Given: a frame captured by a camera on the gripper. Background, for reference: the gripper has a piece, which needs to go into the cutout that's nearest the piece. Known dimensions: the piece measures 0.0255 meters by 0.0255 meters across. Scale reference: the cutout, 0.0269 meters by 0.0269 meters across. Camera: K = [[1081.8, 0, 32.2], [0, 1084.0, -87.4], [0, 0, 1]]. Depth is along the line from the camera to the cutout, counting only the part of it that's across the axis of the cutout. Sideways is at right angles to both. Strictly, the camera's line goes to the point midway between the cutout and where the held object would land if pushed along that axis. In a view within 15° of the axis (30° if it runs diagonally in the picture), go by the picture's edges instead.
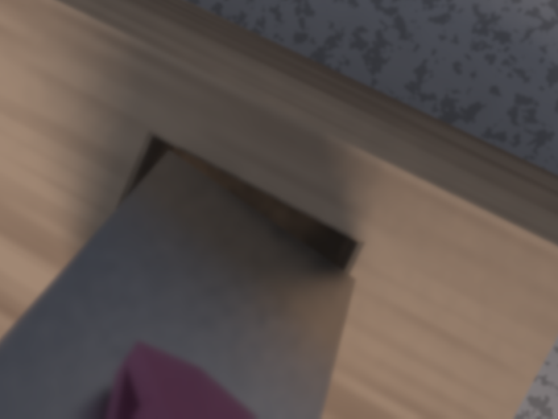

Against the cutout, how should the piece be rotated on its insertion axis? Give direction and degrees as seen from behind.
Anticlockwise 8°
